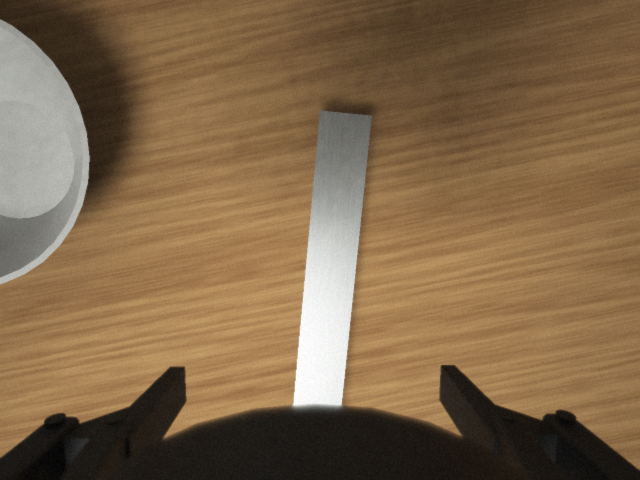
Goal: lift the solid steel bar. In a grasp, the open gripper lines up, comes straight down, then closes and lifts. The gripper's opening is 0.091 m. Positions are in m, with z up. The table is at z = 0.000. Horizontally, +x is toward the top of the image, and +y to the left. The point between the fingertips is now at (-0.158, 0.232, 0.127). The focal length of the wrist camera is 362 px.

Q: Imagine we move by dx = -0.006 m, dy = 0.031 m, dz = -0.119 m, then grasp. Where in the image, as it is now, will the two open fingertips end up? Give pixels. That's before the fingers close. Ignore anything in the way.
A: (202, 304) and (335, 304)

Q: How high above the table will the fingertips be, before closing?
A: 0.008 m

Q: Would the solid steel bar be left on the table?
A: Yes

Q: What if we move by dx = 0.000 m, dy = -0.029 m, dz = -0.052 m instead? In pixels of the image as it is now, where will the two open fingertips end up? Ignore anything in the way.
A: (280, 330) and (461, 330)

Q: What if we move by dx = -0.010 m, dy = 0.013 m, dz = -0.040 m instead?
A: (189, 361) and (382, 360)

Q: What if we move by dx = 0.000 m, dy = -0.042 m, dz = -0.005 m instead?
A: (303, 376) and (545, 375)

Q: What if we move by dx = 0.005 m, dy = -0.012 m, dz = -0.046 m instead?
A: (244, 325) and (432, 324)

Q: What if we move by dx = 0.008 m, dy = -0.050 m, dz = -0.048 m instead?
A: (323, 319) and (508, 318)

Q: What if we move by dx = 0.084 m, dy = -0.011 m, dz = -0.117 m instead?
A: (260, 170) and (399, 171)

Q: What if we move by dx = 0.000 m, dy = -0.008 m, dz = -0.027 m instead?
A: (225, 352) and (435, 351)
